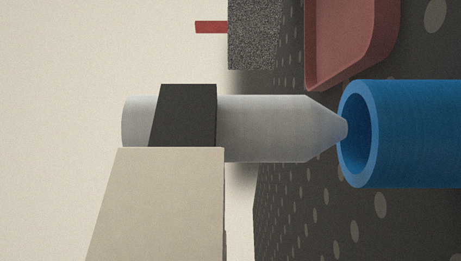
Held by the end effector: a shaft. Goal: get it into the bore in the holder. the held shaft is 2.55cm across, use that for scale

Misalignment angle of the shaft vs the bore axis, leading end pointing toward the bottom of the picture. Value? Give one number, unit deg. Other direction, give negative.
0
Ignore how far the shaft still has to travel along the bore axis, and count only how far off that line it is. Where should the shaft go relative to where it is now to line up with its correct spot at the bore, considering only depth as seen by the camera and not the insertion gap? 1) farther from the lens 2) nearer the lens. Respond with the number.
2
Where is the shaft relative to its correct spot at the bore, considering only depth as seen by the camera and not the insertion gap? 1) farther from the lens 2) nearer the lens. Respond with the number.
1
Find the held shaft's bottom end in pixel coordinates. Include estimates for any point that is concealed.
(344, 128)
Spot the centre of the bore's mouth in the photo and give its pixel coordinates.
(353, 133)
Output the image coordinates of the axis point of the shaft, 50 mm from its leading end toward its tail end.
(212, 128)
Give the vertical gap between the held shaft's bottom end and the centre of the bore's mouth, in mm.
2.9 mm
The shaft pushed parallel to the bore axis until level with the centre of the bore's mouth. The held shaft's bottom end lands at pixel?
(352, 128)
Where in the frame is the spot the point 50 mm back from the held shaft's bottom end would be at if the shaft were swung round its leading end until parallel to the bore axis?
(212, 128)
